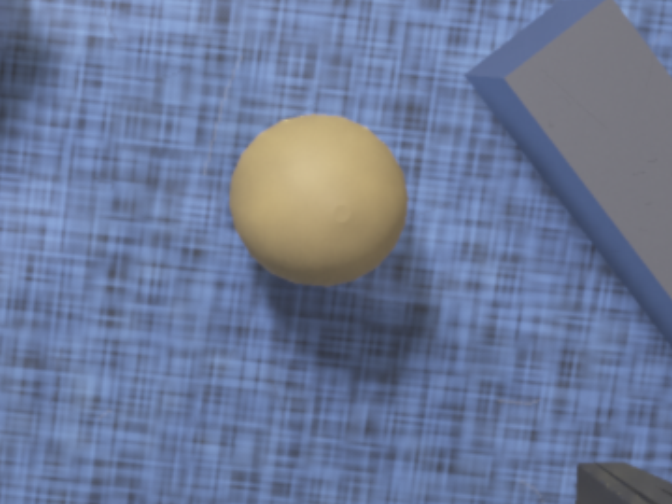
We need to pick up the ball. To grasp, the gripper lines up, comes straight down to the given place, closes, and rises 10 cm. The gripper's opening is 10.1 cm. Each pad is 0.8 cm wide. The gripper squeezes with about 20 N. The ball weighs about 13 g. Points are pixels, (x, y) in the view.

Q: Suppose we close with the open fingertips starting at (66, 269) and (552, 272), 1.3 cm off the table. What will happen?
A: It slips out as the fingers close.
